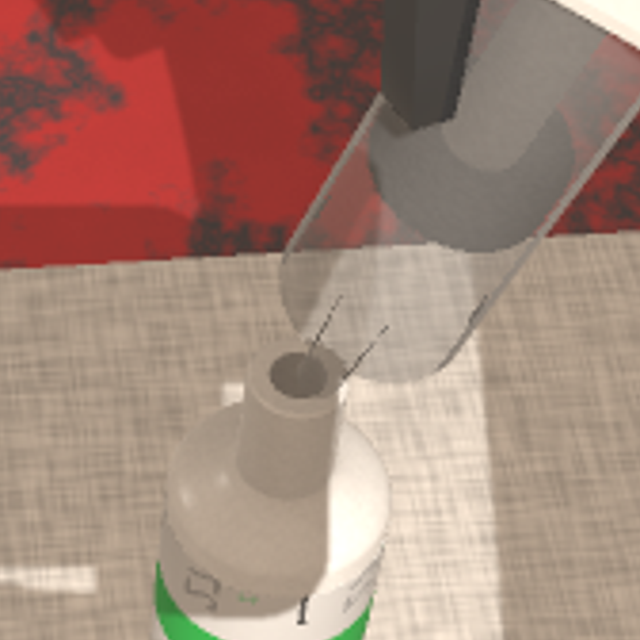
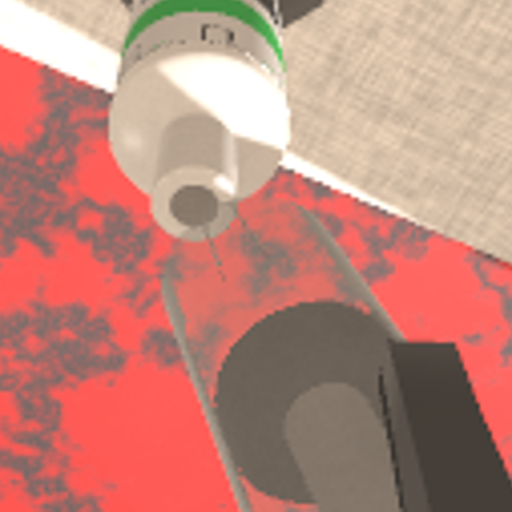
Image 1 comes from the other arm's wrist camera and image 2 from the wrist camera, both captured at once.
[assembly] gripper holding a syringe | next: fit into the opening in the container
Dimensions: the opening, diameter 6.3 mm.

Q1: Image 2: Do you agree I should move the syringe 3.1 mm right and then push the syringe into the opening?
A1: No. That move goes the wrong way. Tilt the syringe's tail end 13 deg left and 8 deg to the far side, pivoting on its tip. Shift the syringe 3.1 mm left. Then push it straight in.
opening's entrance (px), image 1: (298, 375)
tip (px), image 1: (318, 379)
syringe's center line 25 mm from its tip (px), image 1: (403, 252)
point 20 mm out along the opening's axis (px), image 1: (318, 252)
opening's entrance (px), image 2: (194, 206)
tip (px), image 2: (218, 217)
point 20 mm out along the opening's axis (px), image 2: (188, 298)
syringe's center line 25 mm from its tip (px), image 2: (269, 313)
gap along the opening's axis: 2.8 mm
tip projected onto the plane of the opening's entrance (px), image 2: (219, 206)
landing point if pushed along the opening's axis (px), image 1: (315, 395)
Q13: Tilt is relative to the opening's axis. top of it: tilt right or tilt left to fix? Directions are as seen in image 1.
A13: left
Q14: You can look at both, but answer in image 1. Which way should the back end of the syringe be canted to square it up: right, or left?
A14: It should be canted left.
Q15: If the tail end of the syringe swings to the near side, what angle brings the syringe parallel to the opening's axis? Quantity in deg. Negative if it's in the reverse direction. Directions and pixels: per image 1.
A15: -5
